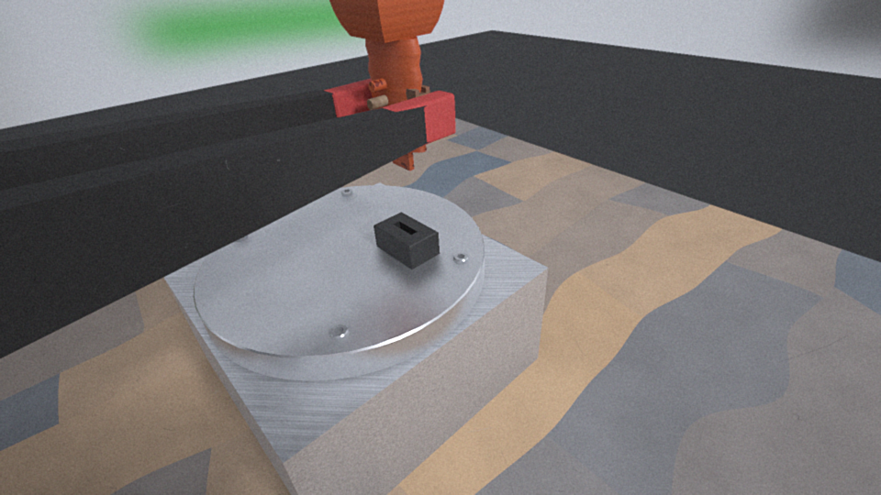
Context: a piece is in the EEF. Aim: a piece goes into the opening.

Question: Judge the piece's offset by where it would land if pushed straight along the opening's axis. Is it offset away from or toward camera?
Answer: Away
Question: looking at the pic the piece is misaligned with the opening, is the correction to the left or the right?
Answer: to the left
